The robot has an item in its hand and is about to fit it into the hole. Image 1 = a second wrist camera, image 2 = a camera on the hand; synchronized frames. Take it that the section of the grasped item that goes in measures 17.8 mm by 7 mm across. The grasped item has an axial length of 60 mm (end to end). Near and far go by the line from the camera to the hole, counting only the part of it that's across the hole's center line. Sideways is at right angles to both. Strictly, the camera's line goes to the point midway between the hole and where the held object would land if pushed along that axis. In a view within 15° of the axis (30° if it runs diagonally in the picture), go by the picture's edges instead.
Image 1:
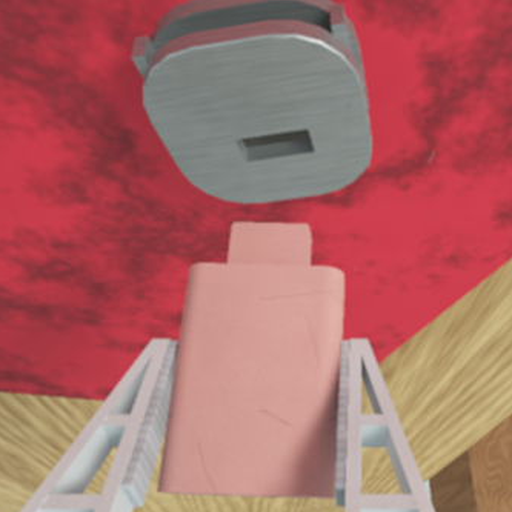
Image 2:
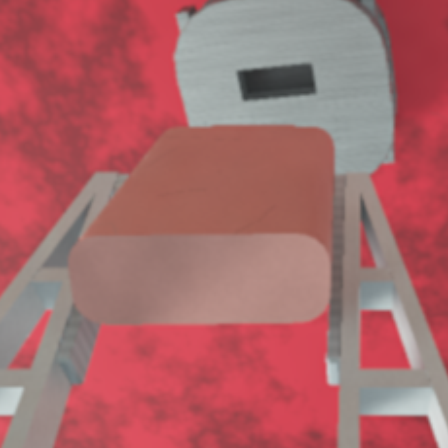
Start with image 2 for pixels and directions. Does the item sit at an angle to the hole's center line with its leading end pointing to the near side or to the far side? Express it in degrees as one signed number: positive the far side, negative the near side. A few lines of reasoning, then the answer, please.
If it were straight, the item would be seen about 29° from end-on
It's seen about 20° from end-on
Its back end leans 29 - 20 = 9° to the near side, so its leading end points to the far side
=> 9
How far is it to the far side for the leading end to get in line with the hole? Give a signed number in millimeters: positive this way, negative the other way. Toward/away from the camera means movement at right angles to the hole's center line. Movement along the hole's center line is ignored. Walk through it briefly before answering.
Image 2: leading end at x=254, y=139, hole at x=276, y=82
Image 1: leading end at x=273, y=229, hole at x=275, y=146
Let g be the gap along the axis, d the offset away from image 2's camera, and s the offset to the right in image 2
s ≈ 1.0 mm
In image 2 it looks 13.1 mm out along the axis: 0.41 g + 0.91 d - 0.01 s = 13.1
In image 1 it looks 19.0 mm out along the axis: 0.72 g - 0.66 d - 0.21 s = 19.0
Solving: g = 28.2 mm, d = 1.7 mm
=> -1.7
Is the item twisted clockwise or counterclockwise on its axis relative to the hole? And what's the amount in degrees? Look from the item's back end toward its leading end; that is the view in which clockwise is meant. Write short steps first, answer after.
Across its leading end, its midline runs from x=214, y=139 to x=294, y=139
Matched to the hole, that would run from x=215, y=144 to x=293, y=134
So it's rolled about 7° clockwise
=> clockwise, 7°
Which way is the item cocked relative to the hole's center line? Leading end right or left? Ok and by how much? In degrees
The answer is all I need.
left, 1°
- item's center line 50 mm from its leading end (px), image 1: x=252, y=445
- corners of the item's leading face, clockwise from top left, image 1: x=234, y=222, x=307, y=223, x=310, y=237, x=240, y=235
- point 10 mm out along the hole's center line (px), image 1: x=275, y=175
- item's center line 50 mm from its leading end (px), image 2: x=213, y=246
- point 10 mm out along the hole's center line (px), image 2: x=269, y=98
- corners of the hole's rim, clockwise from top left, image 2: x=235, y=70, x=311, y=62, x=317, y=94, x=242, y=101
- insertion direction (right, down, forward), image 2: [0.07, -0.44, 0.89]
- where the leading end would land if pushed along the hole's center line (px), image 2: x=277, y=89
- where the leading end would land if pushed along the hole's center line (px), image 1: x=274, y=140
